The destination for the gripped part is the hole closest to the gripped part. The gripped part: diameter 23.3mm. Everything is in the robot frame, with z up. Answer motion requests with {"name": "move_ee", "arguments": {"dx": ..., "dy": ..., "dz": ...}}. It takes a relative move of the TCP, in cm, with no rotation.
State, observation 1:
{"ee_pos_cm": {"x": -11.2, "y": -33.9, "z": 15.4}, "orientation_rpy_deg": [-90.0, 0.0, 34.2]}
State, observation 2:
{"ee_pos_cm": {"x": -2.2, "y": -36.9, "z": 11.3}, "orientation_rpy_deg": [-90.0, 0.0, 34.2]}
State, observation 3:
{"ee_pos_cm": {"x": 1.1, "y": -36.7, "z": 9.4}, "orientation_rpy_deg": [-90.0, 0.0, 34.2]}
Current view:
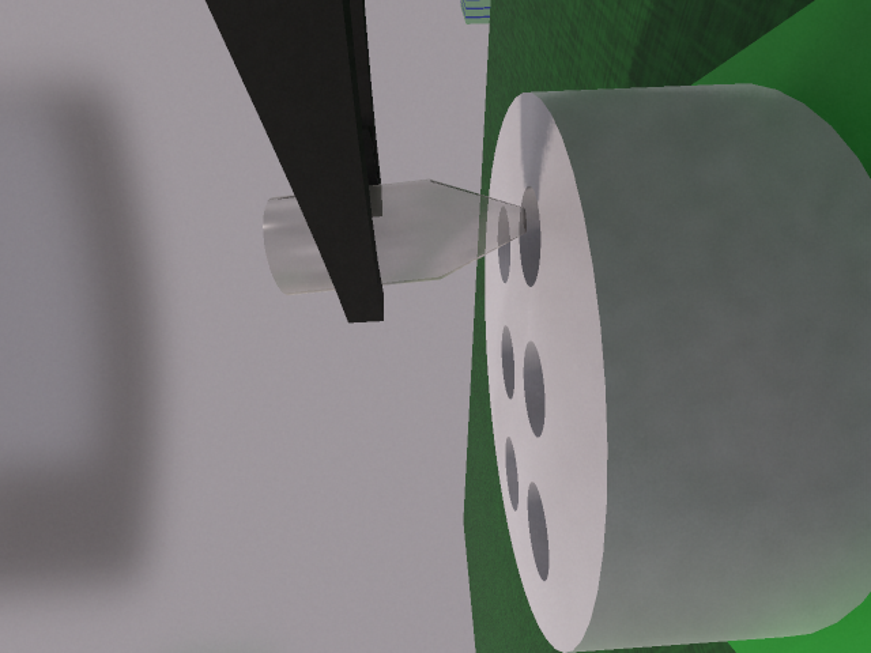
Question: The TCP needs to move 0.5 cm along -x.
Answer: {"name": "move_ee", "arguments": {"dx": -0.5, "dy": 0.0, "dz": 0.0}}
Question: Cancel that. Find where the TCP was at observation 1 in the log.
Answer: {"x": -11.2, "y": -33.9, "z": 15.4}
